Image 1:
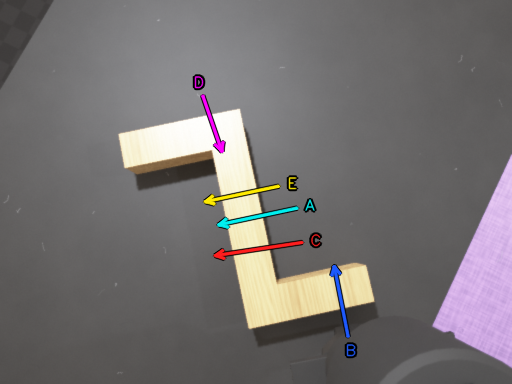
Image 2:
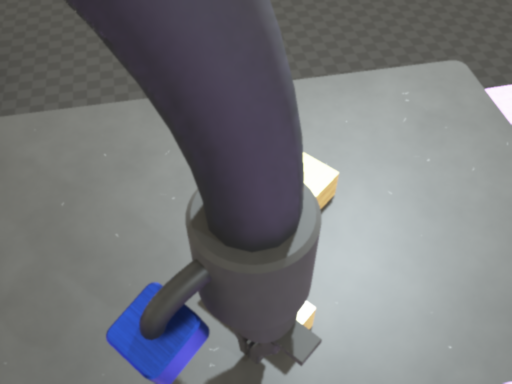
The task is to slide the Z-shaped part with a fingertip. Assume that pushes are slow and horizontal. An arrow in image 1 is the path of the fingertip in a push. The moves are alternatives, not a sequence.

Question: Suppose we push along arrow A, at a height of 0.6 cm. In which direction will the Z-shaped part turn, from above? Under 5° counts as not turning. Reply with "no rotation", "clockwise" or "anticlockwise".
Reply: no rotation

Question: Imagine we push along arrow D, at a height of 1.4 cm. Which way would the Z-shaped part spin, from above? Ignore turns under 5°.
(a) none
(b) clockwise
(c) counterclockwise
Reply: a
